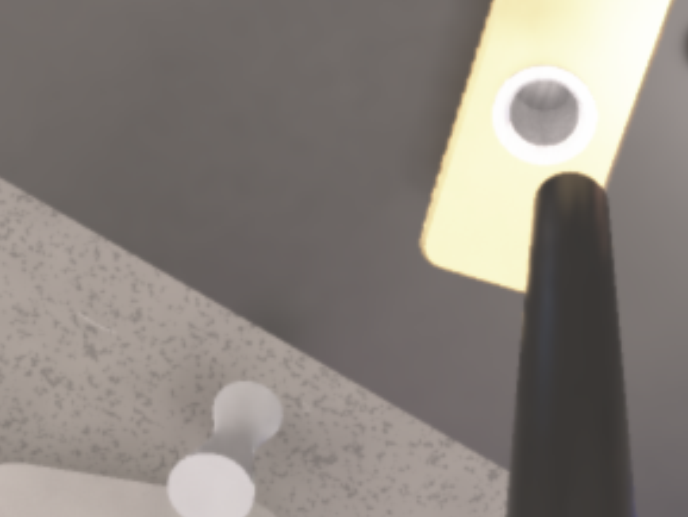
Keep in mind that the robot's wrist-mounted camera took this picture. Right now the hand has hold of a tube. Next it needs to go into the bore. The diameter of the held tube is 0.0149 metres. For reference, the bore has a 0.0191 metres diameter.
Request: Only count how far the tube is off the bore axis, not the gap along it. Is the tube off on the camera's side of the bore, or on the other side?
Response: the camera's side
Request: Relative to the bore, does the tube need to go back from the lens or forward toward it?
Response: Back from the lens, 5.9 mm.
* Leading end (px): (570, 206)
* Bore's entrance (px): (544, 116)
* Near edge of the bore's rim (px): (543, 82)
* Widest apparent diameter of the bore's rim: 71 px
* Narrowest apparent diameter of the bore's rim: 66 px
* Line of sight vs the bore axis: 22°
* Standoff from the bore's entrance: 60.7 mm
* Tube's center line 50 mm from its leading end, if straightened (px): (581, 381)
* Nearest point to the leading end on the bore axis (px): (544, 234)
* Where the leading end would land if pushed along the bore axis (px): (563, 94)
